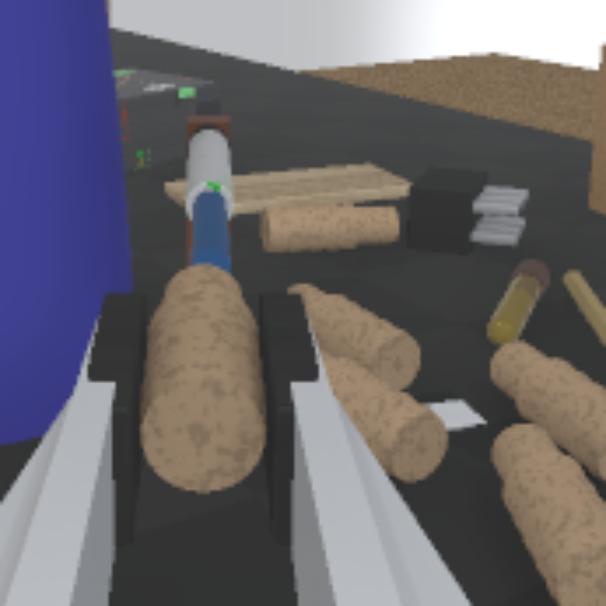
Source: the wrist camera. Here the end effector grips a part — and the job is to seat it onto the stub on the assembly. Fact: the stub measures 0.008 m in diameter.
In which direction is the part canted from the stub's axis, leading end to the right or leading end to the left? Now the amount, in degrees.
0°

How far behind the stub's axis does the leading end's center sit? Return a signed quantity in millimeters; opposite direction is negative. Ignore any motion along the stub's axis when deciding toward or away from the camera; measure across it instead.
-0.2

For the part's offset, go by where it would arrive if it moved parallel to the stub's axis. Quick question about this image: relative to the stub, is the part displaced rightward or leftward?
It's displaced leftward.

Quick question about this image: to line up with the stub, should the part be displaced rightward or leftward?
It should be displaced rightward.

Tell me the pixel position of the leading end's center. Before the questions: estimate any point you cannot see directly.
[203, 301]

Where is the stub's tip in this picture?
[211, 267]

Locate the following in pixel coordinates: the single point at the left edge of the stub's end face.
[191, 267]

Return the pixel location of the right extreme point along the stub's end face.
[231, 266]

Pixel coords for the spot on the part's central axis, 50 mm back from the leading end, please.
[203, 429]

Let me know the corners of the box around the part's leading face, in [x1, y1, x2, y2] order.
[163, 264, 242, 338]

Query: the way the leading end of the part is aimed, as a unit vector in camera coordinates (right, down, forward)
[0.00, -0.22, 0.97]

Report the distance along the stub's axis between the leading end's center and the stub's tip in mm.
19.9 mm

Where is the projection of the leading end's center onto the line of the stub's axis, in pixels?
[211, 302]

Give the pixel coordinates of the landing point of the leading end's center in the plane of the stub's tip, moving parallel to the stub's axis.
[203, 266]
